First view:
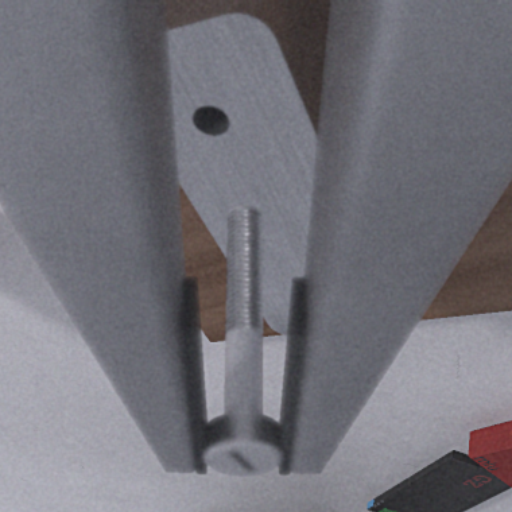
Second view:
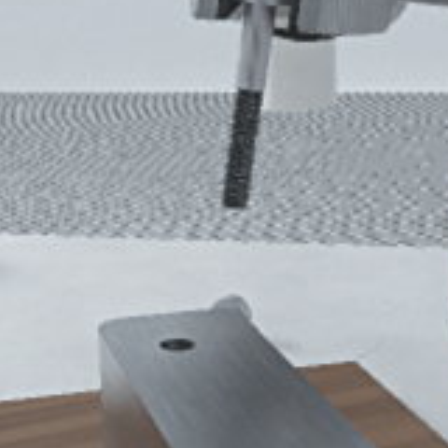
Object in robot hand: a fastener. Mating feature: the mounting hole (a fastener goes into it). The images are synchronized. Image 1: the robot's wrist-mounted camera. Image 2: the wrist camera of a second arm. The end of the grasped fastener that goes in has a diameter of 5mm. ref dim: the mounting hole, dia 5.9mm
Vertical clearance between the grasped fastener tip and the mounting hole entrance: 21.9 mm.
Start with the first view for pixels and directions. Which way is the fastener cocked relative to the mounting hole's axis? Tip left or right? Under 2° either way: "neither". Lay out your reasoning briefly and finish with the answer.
Tip at (245, 216)
30 mm back along its center line: (243, 410)
If it were straight, that would be at (208, 407)
The difference has a component of 34.3 px right
At about 7.99 px/mm, that's 34.3 / 7.99 = 4.3 mm
Its back end leans asin(4.3 / 30) = 8° that way, so its tip points left
Answer: left
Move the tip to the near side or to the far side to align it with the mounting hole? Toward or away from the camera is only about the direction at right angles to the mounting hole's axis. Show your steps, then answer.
The first view: tip at (245, 216), mounting hole at (211, 121)
The second view: tip at (232, 206), mounting hole at (177, 344)
Let g be the gap along the axis, d the offset away from the first view's camera, and s the offset to the right in the first view
s ≈ 7.6 mm
In the first view it looks 10.5 mm out along the axis: 0.71 g + 0.7 d - 0.03 s = 10.5
In the second view it looks 22.0 mm out along the axis: 0.94 g - 0.33 d - 0.11 s = 22.0
Solving: g = 21.9 mm, d = -6.9 mm
Answer: far side
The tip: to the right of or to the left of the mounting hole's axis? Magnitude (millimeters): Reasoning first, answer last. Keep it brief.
Tip at (245, 216), mounting hole at (211, 121)
Gap along the axis ≈ 21.9 mm
Pushed straight in, it lands at (268, 97)
Its miss has a component of 51.3 px right
Scale that way ≈ 6.72 px/mm
Offset = 51.3 / 6.72 = 7.6 mm
Answer: right, 7.6 mm
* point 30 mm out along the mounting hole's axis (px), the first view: (175, 282)
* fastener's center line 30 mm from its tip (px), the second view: (259, 19)
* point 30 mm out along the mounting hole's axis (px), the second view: (173, 164)
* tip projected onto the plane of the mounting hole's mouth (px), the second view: (234, 334)
